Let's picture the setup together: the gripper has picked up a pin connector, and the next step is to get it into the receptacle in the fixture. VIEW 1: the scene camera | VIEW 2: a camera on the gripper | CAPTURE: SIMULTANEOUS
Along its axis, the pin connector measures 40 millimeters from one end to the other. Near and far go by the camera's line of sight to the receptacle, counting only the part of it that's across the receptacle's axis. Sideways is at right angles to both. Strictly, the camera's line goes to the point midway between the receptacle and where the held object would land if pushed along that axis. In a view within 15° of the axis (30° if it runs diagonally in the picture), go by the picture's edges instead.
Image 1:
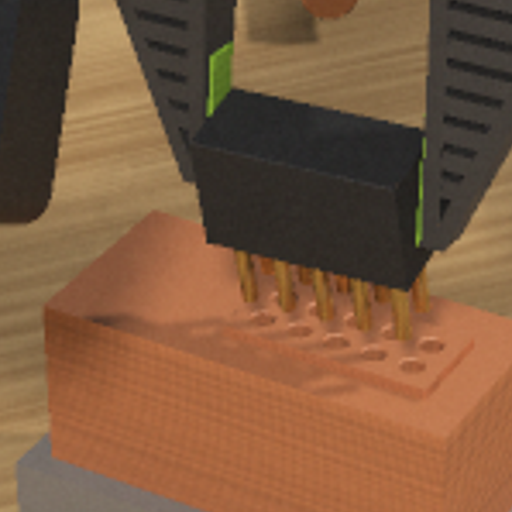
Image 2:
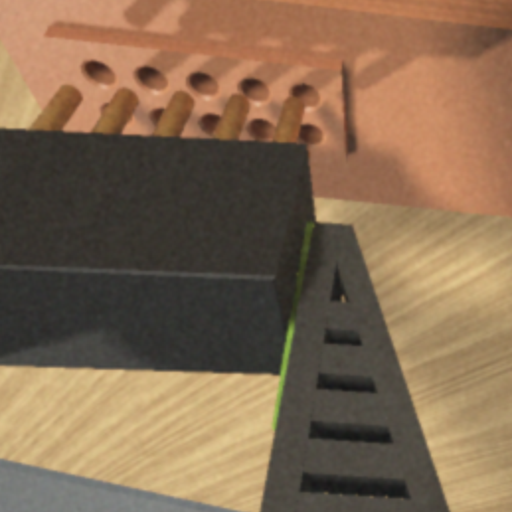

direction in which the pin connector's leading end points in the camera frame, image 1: [0.14, 0.71, 0.69]
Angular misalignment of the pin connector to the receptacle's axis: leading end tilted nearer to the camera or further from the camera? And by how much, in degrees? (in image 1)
9° further
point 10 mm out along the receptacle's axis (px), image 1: (347, 286)
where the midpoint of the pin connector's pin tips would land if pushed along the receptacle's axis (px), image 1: (335, 341)
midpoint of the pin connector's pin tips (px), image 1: (335, 302)
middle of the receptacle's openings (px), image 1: (346, 330)
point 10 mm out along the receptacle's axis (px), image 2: (194, 151)
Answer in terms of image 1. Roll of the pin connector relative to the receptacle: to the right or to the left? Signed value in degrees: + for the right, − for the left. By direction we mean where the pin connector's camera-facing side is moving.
2
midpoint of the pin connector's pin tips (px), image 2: (190, 125)
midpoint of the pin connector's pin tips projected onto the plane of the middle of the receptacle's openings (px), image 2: (204, 85)
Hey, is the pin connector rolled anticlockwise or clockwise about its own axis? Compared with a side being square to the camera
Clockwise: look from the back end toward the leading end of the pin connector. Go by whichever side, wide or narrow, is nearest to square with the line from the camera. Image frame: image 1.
clockwise
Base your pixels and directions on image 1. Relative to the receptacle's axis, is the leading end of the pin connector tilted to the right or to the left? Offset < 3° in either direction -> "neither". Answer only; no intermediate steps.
right
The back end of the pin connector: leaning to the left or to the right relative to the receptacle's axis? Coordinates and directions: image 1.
left
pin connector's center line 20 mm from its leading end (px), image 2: (151, 209)
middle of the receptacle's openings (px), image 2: (209, 106)
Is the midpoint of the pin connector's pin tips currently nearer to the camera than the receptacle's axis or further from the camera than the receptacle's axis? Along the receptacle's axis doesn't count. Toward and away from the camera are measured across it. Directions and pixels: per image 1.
nearer
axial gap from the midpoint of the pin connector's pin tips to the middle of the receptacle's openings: 9 mm
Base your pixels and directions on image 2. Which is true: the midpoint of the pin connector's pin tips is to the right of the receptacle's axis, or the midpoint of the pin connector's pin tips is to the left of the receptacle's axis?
left
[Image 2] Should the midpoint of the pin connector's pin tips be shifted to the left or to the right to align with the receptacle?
right
